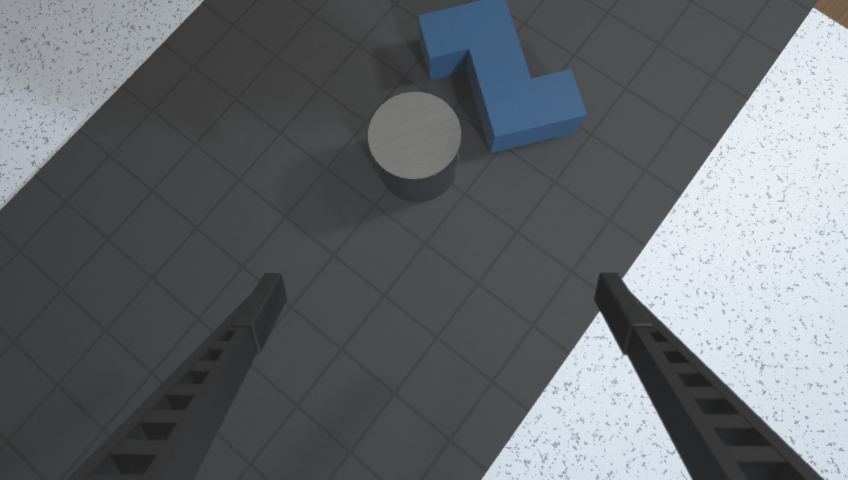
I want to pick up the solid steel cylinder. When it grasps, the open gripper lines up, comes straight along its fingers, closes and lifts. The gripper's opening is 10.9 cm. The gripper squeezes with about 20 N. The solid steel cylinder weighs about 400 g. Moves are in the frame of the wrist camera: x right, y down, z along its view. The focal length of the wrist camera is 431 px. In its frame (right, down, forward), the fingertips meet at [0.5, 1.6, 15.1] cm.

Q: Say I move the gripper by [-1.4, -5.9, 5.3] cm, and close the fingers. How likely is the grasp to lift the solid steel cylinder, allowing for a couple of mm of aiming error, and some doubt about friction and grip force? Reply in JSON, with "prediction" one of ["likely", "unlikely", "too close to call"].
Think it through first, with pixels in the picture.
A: Open fingertips: [292, 151] and [521, 149]
Their height above the table: 2.5 cm
Way in: clear.
The fingers overlap it by 1.9 cm from their tips.
Width at the pads: 4.1 cm
Once gripped, the pads press on it head-on.
Weight: about 400 g
Center of mass: [416, 150]
The pads can hold that.
Answer: {"prediction": "likely"}
